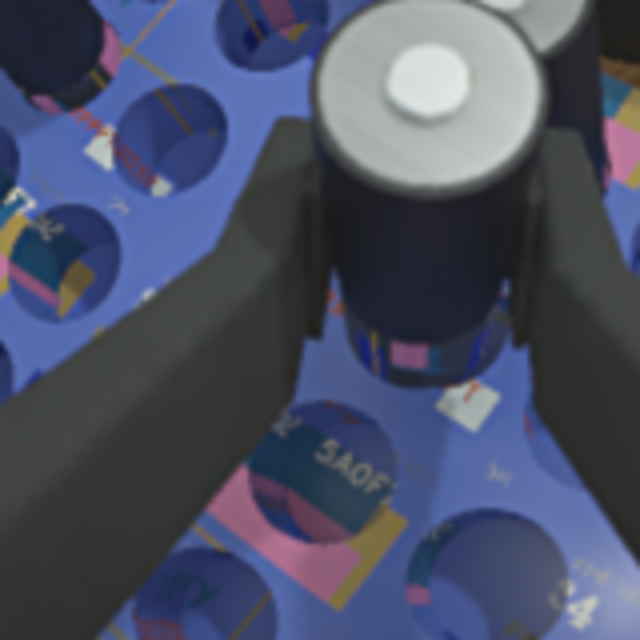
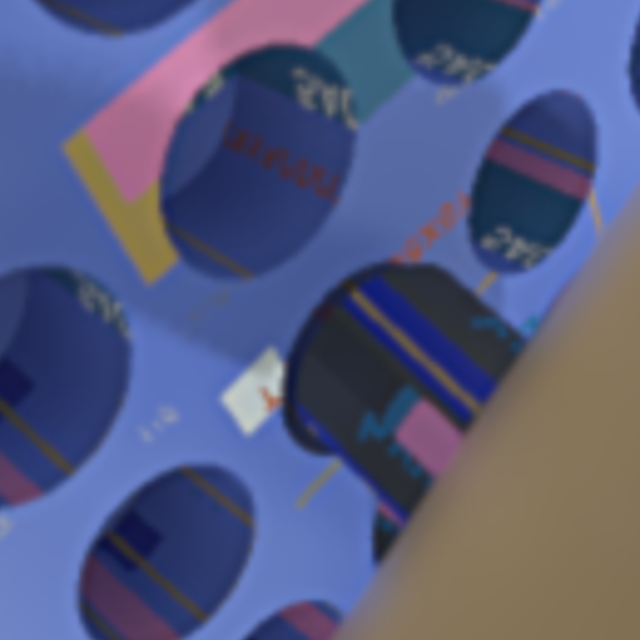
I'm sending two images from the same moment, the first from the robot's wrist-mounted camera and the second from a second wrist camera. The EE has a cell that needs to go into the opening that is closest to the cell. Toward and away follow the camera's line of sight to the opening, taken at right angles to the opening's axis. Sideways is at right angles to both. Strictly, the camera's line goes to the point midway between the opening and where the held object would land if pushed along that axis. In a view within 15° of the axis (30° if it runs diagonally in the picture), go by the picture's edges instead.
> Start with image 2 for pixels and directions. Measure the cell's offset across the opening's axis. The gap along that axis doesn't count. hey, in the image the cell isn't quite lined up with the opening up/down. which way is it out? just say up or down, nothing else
up
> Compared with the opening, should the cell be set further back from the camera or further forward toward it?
Further back
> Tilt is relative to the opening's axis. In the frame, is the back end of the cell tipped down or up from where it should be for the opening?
down
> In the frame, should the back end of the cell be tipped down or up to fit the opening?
up
